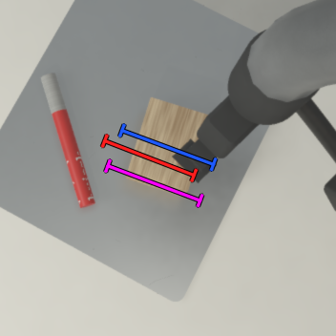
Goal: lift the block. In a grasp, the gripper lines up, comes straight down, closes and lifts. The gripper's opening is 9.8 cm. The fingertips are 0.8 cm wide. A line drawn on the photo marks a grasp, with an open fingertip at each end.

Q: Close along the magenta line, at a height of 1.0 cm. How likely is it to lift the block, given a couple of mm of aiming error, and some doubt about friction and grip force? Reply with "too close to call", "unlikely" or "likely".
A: likely
